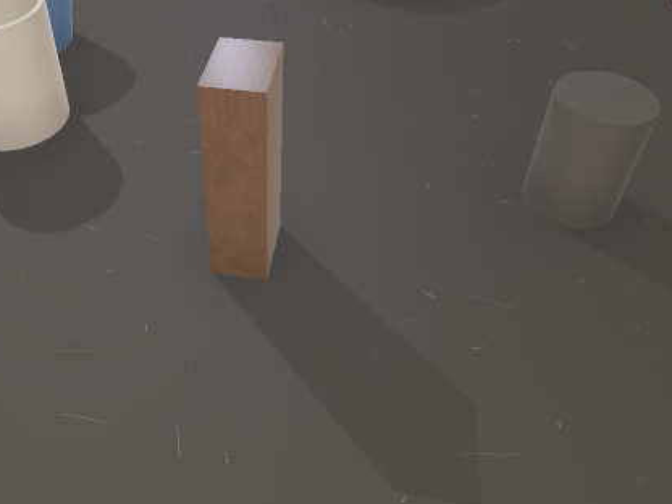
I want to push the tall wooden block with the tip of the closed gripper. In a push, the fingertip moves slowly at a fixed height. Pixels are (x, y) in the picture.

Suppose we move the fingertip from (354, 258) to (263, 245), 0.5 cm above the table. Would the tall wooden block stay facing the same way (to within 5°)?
Yes.

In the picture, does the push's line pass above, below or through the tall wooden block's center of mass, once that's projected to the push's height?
Through it

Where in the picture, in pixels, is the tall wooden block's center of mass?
(244, 165)
